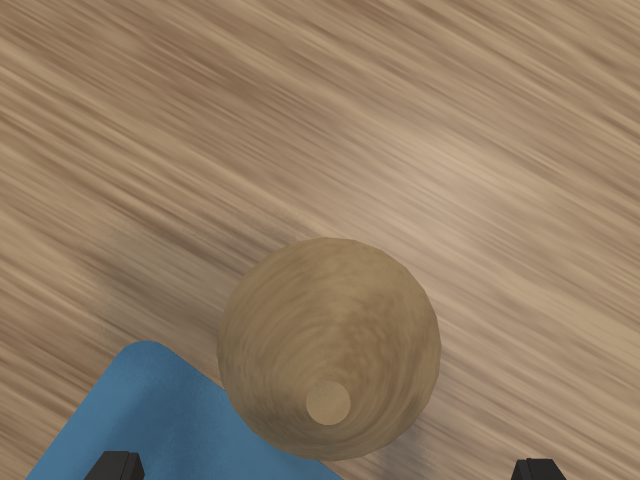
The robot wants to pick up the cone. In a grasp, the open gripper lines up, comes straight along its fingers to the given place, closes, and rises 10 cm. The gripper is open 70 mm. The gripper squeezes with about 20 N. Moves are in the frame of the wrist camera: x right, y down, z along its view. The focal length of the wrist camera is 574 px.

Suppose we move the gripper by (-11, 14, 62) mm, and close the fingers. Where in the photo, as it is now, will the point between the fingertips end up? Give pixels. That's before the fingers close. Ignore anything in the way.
(286, 431)

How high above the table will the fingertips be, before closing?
21 mm

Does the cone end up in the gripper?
No

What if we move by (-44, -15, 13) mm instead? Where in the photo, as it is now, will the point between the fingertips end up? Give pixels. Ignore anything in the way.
(116, 372)

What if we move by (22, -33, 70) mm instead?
(394, 270)
